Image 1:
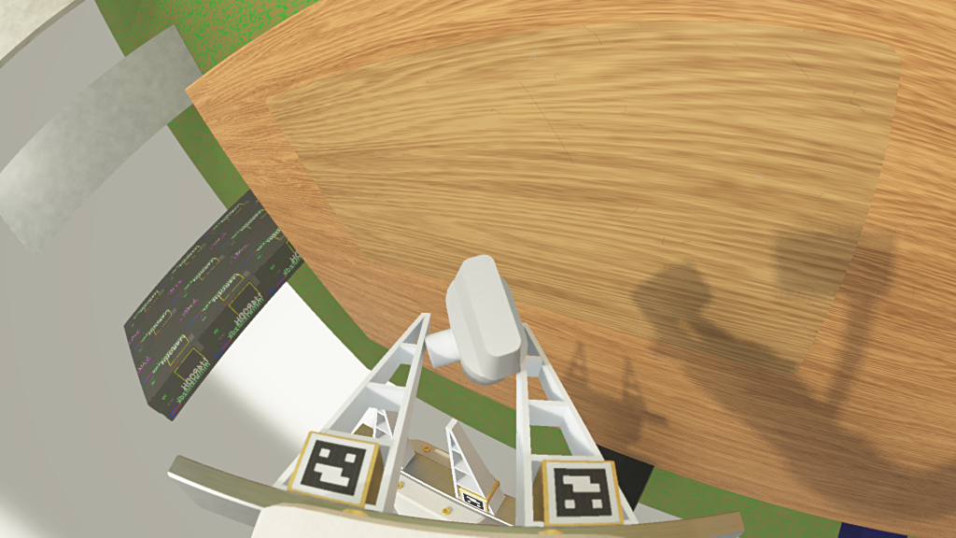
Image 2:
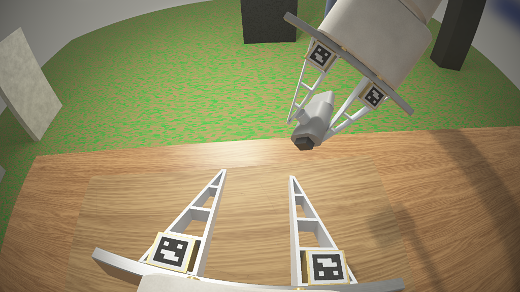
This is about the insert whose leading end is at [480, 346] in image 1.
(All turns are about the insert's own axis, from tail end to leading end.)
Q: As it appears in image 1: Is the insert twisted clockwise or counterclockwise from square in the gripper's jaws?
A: counterclockwise
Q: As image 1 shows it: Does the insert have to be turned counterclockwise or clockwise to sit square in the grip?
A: clockwise
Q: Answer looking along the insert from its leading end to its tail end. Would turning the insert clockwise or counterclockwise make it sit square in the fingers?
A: counterclockwise
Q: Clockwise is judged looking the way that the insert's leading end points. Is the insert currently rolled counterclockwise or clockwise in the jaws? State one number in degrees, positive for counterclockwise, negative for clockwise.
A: 23
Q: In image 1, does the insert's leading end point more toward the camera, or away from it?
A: away
